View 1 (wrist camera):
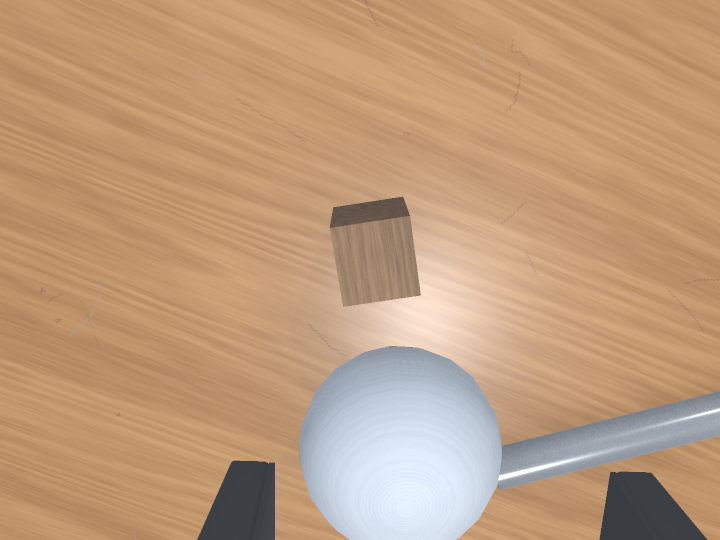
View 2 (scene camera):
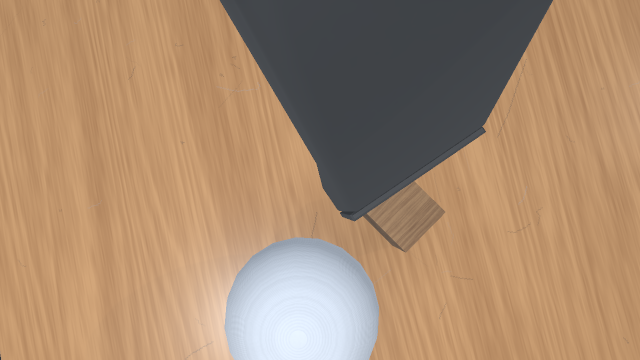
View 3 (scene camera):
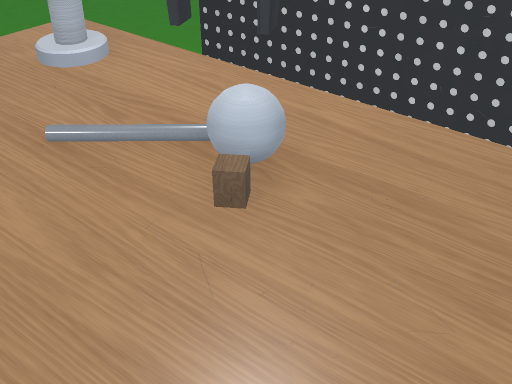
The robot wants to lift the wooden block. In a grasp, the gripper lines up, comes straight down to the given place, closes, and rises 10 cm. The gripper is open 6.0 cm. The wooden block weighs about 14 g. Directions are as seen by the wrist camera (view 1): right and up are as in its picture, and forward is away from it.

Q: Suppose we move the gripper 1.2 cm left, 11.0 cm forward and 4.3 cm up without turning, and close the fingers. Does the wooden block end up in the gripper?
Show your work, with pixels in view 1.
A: Open fingertips: (280, 274) and (453, 279)
Their height above the table: 2.0 cm
Way in: clear.
The fingers overlap it by 1.4 cm from their tips.
Width at the pads: 2.7 cm
Once gripped, the pads press on it head-on.
Weight: about 14 g
Center of mass: (374, 248), 0.8 cm horizontally from the middle of where it's gripped
The pads can hold that.
Answer: Yes
